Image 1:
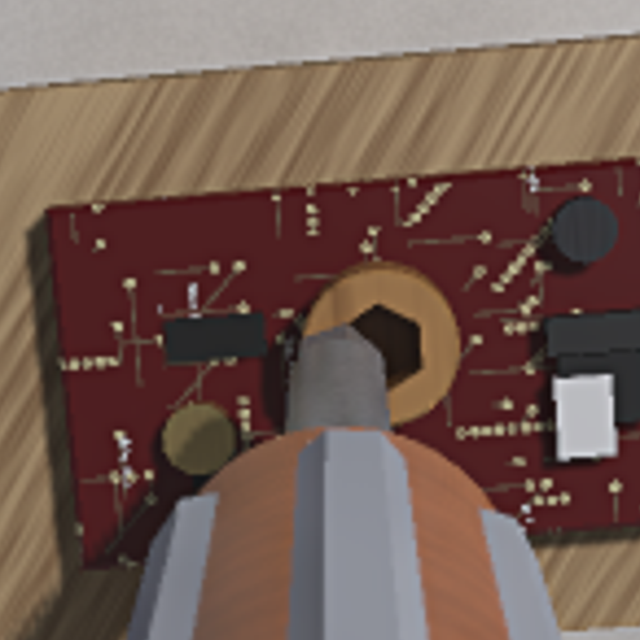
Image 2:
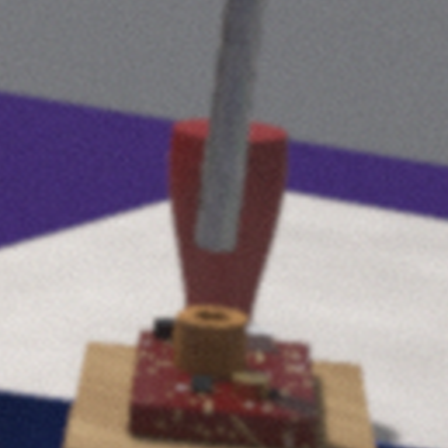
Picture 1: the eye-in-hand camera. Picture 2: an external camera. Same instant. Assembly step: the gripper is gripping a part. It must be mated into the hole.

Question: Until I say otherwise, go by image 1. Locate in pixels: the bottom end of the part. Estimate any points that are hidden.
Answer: [337, 367]

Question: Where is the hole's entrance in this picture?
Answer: [380, 349]

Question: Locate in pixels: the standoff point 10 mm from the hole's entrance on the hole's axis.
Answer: [381, 360]

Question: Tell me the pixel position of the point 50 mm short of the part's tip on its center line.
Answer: [338, 484]

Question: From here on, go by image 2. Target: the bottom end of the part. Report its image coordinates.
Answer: [214, 247]

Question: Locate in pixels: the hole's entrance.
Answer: [212, 315]

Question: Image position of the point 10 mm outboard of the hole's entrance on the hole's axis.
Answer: [215, 271]

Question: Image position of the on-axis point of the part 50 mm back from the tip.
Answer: [242, 20]

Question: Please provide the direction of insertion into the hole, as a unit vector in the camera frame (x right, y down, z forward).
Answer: [-0.04, 0.99, 0.12]

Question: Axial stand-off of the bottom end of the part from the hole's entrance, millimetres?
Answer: 16 mm

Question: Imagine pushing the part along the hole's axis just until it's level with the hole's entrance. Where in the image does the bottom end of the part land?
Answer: [209, 320]

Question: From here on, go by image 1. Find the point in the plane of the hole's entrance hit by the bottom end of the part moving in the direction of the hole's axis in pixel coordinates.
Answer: [338, 348]

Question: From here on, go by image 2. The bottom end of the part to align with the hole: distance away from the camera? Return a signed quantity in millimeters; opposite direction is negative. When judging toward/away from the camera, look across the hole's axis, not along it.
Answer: 4

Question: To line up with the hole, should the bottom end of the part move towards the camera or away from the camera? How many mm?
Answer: away, 4 mm

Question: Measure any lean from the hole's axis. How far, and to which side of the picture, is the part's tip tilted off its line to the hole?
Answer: 3° to the left

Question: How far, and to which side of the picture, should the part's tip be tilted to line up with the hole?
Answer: 3° to the right

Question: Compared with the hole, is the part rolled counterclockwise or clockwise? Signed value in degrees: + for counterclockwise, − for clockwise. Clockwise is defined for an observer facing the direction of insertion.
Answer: -16

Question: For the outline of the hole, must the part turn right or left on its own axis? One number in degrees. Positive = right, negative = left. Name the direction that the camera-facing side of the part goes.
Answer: 16

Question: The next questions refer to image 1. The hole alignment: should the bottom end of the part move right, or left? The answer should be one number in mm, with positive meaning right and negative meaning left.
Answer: 4
